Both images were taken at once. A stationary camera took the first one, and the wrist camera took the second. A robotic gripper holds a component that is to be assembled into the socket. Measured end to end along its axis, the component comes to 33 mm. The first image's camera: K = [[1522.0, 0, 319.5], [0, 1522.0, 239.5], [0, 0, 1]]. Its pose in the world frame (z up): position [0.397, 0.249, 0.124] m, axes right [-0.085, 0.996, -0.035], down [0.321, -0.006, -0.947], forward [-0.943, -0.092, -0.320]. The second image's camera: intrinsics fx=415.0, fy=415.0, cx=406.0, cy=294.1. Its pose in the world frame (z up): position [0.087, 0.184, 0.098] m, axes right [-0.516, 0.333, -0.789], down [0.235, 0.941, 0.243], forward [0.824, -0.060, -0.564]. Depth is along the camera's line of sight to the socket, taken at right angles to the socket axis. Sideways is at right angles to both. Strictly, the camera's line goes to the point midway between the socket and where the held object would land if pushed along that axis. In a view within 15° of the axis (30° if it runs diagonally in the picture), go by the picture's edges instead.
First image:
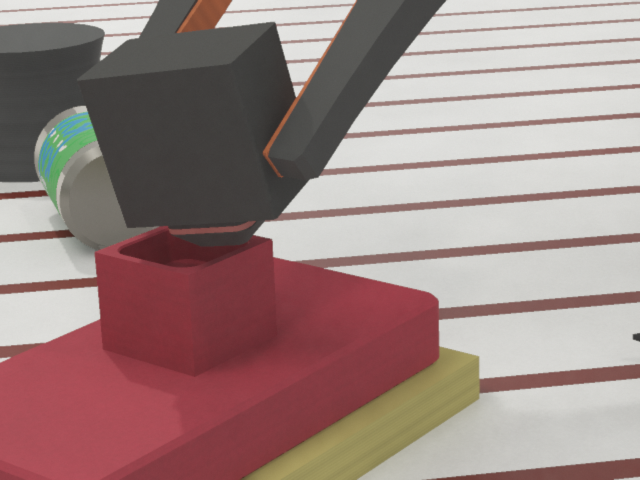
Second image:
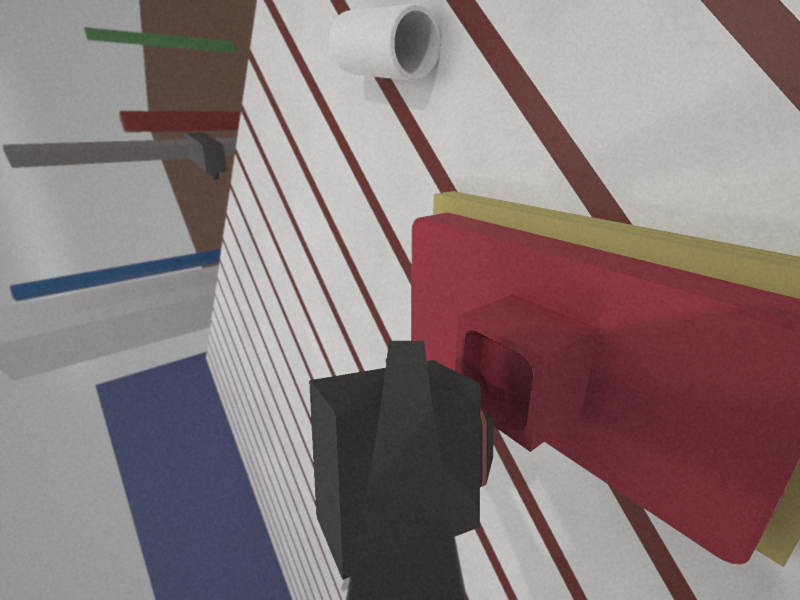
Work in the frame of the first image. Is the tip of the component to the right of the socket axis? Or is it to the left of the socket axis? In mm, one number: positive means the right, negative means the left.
8.3
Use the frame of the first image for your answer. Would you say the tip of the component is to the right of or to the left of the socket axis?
right
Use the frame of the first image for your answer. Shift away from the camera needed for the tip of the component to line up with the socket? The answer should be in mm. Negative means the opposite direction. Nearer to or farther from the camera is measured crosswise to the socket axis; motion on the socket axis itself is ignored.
6.3
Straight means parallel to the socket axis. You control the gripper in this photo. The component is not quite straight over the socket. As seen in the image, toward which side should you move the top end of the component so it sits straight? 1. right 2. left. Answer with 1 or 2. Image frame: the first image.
1
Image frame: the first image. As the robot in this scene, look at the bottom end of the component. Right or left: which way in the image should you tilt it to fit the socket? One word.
left
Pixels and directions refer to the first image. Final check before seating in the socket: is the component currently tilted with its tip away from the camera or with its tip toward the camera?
It is tilted with its tip 5° away from the camera.
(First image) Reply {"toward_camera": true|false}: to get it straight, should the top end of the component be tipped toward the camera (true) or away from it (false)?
{"toward_camera": false}
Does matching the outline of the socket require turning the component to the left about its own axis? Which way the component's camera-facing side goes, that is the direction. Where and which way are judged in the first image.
yes
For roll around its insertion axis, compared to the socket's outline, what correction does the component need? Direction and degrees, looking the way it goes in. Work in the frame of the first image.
Clockwise 14°
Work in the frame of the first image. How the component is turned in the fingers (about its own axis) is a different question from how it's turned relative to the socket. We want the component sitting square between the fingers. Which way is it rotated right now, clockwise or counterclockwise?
Right now it's rotated counterclockwise, by 15°.
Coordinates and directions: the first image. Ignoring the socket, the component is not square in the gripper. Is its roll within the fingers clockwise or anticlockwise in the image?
Anticlockwise
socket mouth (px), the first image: (184, 245)
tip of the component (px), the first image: (232, 232)
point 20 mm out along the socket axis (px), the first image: (176, 133)
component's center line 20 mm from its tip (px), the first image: (198, 124)
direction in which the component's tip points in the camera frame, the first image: [0.25, 0.88, 0.41]
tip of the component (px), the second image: (479, 431)
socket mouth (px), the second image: (492, 380)
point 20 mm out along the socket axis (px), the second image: (417, 421)
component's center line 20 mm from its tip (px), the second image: (392, 454)
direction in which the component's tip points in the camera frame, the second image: [0.90, -0.08, 0.43]
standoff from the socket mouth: 3.9 mm
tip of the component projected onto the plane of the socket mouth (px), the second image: (492, 423)
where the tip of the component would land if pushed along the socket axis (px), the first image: (233, 254)
